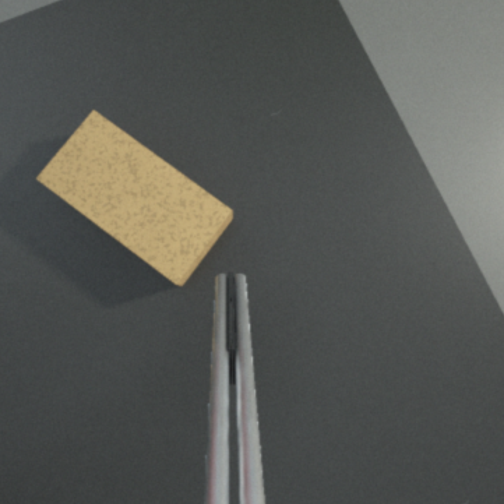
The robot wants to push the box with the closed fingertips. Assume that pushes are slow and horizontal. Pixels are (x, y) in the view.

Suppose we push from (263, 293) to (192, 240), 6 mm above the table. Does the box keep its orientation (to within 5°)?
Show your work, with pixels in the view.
In the view, it goes mostly left.
The center of mass is at (138, 199). Projected to the push's height, it's at (141, 202).
The push's line passes through the center of mass.
Pushing left, through the center of mass, slides it with almost no turn.
Answer: Yes
